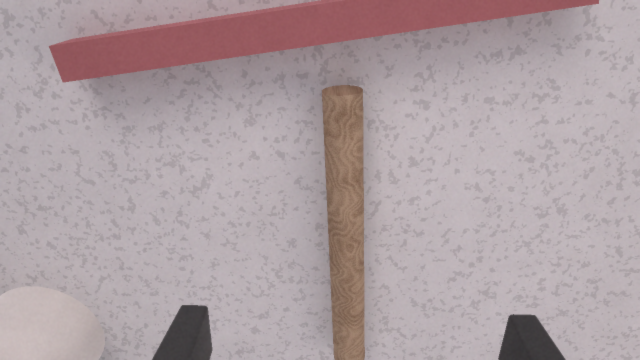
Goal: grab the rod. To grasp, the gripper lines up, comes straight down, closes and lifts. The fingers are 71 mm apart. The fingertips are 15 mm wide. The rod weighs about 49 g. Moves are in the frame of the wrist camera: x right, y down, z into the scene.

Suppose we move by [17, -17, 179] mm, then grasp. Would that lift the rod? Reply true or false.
true

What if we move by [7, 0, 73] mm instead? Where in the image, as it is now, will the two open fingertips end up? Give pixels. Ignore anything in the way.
[270, 270] and [447, 275]
